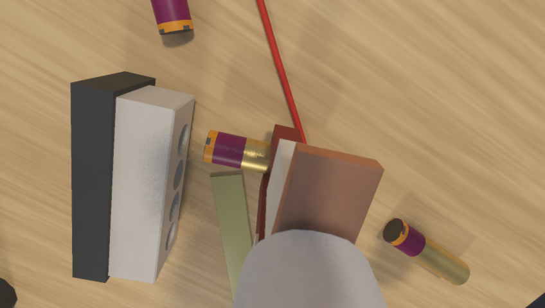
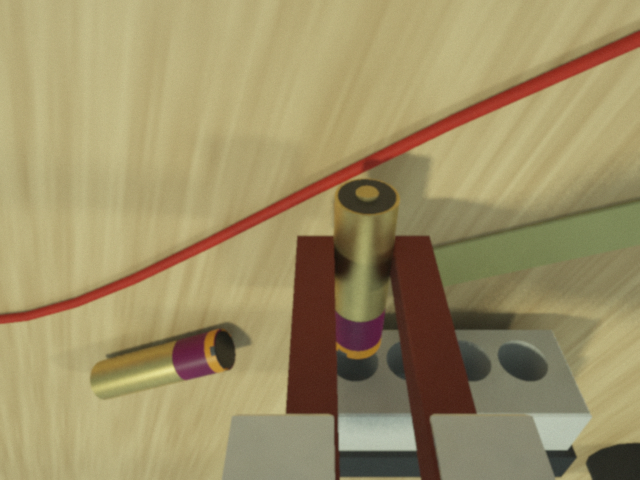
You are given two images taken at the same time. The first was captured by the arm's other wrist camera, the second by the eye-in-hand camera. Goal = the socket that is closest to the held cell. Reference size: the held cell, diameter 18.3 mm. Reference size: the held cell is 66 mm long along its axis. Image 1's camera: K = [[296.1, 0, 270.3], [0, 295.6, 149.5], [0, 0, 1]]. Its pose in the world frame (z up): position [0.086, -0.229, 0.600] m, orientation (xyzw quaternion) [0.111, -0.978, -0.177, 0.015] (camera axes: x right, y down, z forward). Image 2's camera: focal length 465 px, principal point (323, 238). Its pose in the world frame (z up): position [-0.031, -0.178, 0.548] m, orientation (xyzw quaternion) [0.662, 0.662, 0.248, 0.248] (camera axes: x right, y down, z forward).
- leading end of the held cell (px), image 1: (207, 145)
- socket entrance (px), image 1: (183, 140)
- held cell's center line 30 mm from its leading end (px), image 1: (259, 156)
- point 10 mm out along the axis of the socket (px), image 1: (200, 144)
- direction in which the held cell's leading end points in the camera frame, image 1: [-0.97, -0.21, -0.07]
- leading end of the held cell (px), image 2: (356, 338)
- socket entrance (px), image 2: (354, 360)
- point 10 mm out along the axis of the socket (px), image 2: (355, 344)
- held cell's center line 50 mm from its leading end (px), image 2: (364, 236)
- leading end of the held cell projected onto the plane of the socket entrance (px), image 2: (354, 360)
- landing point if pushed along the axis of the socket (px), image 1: (183, 140)

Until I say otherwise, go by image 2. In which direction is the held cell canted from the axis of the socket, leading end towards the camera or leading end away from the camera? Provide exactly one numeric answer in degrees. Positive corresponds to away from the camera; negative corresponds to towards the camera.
0

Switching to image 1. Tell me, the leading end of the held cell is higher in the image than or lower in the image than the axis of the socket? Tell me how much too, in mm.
0.0 mm
